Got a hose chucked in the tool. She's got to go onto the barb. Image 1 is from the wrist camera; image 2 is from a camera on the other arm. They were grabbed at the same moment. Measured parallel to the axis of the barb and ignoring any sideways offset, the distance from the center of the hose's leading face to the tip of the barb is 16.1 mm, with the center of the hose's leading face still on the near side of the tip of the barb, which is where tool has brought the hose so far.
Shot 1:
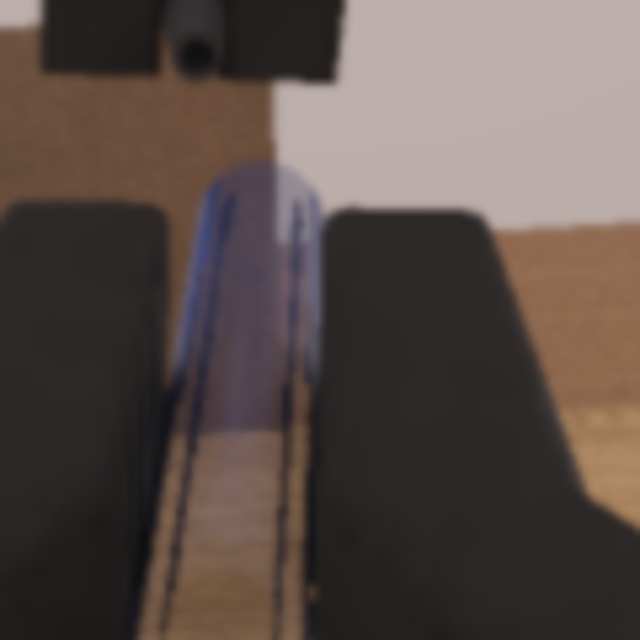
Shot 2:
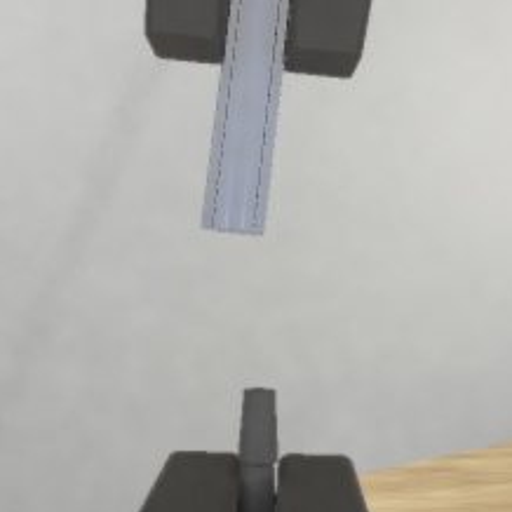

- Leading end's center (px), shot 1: (261,221)
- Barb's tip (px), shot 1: (196,56)
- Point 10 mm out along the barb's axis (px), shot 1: (200,114)
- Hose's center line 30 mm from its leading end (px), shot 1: (231,522)
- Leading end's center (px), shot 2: (232,232)
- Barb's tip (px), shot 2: (259,389)
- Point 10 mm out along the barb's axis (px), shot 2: (261,290)
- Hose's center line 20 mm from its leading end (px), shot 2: (253,54)
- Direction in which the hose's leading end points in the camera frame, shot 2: [-0.11, 0.98, -0.17]
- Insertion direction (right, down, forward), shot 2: [-0.02, 0.99, -0.16]
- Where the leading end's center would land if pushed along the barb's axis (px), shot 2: (228,385)
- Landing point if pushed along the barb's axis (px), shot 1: (248,115)
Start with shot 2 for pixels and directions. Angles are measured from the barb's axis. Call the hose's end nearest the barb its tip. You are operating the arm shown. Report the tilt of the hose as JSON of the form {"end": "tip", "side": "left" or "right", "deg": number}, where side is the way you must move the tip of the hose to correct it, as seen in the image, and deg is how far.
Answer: {"end": "tip", "side": "right", "deg": 5}
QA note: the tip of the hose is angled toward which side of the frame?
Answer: Left
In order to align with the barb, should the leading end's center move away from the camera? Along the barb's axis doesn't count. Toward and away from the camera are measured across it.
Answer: No
